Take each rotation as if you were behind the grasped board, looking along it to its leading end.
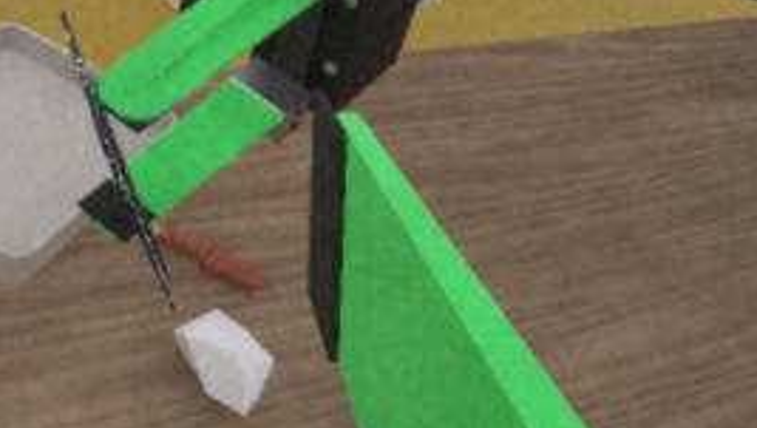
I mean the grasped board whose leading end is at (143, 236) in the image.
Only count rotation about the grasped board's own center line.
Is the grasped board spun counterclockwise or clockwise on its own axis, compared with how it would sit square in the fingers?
Clockwise
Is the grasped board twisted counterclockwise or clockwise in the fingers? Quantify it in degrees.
Clockwise, 18°
